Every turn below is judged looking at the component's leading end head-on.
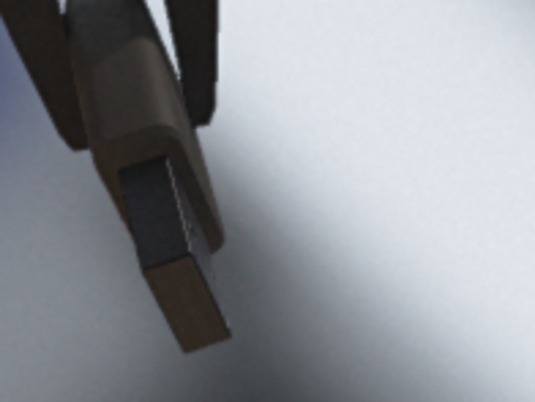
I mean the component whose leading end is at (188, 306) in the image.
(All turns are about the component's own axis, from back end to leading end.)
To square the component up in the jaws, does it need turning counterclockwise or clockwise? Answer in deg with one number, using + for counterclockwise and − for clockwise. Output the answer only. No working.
-10
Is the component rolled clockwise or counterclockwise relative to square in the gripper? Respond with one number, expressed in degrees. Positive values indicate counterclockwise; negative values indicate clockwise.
10
